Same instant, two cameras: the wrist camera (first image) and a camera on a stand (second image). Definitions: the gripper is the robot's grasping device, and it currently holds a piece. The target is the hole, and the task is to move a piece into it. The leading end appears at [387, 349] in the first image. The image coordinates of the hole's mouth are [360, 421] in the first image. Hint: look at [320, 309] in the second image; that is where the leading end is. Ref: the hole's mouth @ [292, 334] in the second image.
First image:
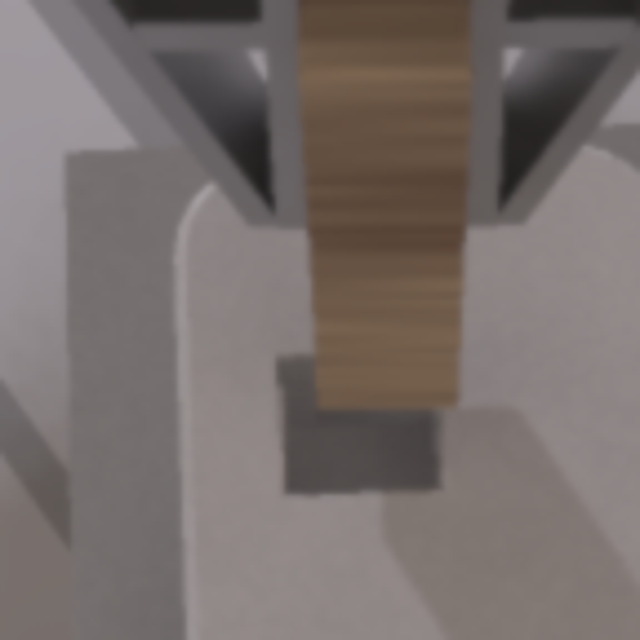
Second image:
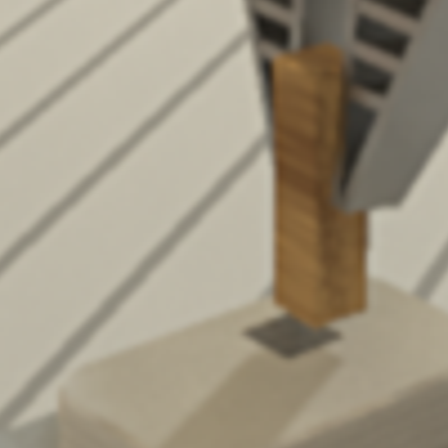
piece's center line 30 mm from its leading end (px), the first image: [384, 14]
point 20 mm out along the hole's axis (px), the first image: [354, 227]
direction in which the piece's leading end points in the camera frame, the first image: [0.00, 0.37, 0.93]
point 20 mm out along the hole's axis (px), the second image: [292, 175]
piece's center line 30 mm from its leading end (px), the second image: [322, 65]
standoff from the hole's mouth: 3 mm
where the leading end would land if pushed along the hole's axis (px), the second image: [320, 332]
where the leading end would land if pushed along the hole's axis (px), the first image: [388, 376]

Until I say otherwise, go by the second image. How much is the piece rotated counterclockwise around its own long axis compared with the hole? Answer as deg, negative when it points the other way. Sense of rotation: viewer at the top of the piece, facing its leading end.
-3

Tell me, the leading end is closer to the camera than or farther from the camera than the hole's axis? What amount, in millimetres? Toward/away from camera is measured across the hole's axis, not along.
farther, 1 mm

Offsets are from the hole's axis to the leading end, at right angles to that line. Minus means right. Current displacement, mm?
-3 mm

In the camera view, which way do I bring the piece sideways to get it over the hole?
To the left
